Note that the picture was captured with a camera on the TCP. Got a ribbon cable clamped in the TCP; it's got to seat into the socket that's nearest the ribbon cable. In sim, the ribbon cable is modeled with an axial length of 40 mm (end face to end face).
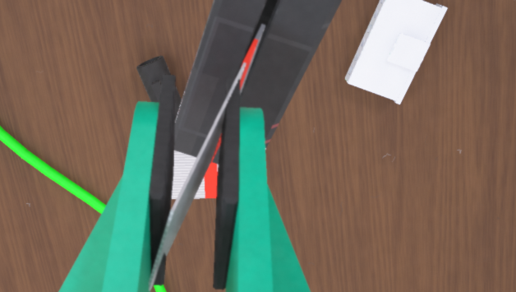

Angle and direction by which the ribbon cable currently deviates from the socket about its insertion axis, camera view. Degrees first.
2° counterclockwise

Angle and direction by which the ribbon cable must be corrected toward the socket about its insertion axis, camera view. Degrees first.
2° clockwise

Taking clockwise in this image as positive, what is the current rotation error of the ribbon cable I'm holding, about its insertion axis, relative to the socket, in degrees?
-2°

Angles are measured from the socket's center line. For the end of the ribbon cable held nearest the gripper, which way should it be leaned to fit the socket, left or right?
right

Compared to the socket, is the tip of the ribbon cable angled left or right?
Right.

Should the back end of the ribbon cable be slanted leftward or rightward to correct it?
It should be slanted rightward.

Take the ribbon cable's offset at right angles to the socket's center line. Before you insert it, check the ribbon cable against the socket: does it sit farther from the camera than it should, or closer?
Farther

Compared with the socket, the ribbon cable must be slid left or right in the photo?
Right

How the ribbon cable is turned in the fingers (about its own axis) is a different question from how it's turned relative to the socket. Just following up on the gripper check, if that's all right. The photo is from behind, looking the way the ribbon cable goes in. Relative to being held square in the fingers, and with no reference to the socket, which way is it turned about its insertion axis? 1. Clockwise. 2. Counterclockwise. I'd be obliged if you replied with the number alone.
1
